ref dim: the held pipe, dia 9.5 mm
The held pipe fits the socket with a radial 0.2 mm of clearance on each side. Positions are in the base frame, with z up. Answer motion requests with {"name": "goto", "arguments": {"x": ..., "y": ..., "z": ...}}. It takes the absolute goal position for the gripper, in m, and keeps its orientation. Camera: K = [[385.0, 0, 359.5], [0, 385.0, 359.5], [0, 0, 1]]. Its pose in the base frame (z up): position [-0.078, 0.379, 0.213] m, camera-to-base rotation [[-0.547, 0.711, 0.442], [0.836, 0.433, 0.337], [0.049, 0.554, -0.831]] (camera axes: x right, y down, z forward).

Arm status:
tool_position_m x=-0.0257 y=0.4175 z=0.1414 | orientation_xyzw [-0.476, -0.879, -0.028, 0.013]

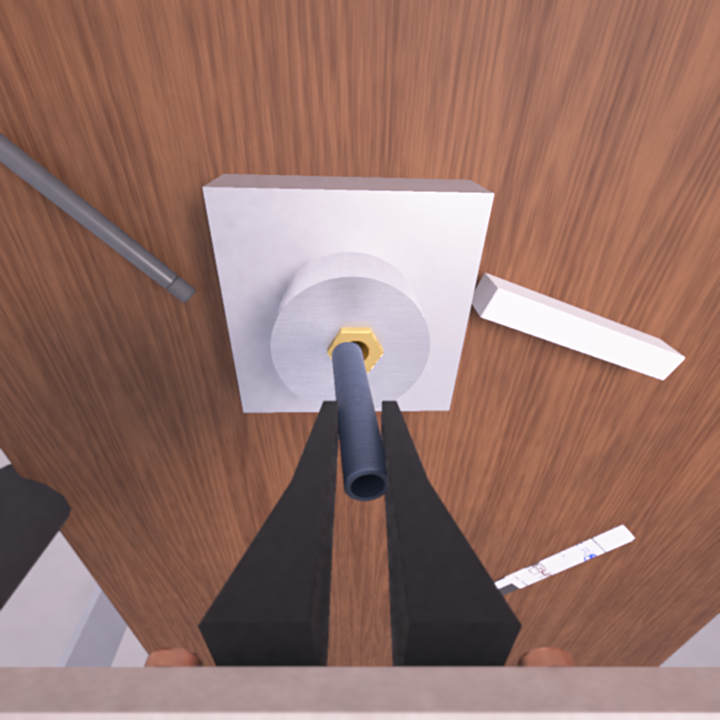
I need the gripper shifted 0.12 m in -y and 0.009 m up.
{"name": "goto", "arguments": {"x": -0.0257, "y": 0.2975, "z": 0.1504}}
